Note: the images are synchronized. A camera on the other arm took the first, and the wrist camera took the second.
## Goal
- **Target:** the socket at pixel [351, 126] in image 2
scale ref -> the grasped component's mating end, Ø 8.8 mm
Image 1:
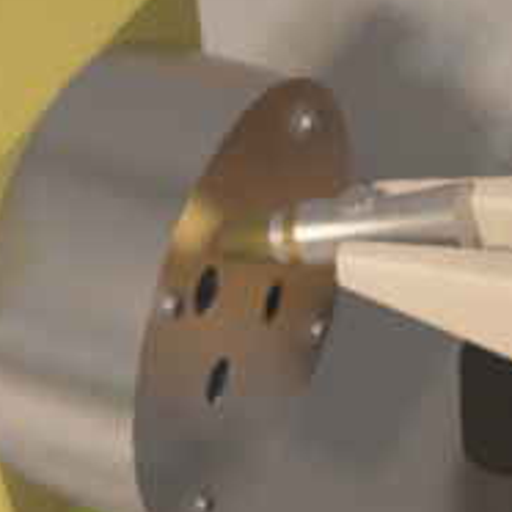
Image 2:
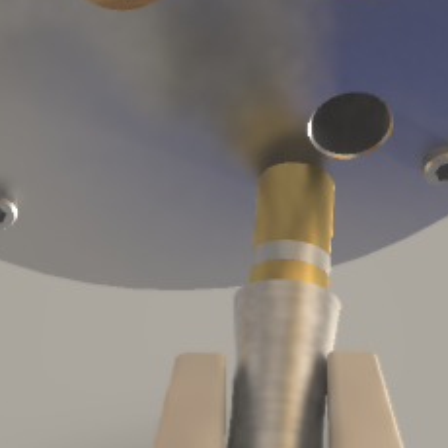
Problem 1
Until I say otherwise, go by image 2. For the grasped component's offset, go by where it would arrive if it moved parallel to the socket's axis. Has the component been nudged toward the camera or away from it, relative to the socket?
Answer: Away from it

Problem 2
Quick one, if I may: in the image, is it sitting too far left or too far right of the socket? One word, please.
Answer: left

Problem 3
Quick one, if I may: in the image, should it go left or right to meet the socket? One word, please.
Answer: right

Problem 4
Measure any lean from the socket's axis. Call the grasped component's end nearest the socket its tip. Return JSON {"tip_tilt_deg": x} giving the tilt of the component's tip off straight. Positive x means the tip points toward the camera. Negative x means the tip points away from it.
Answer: {"tip_tilt_deg": 15}

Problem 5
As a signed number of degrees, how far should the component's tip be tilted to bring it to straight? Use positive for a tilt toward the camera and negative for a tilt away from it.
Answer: -15°

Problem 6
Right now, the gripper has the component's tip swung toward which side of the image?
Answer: Right
